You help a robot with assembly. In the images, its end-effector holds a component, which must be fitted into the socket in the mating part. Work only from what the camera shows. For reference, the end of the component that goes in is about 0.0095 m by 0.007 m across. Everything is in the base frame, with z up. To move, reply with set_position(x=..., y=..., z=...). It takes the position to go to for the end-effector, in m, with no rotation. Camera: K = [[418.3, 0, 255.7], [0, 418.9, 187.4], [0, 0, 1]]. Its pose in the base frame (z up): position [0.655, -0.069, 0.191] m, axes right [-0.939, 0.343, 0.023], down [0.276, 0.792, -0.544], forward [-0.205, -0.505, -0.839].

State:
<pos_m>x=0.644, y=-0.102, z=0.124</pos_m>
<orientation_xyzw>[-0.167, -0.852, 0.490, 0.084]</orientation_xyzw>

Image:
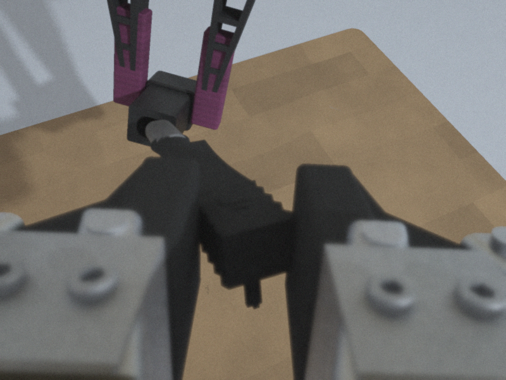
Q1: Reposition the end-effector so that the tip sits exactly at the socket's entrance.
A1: set_position(x=0.646, y=-0.106, z=0.121)
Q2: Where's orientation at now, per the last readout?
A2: [-0.167, -0.852, 0.490, 0.084]
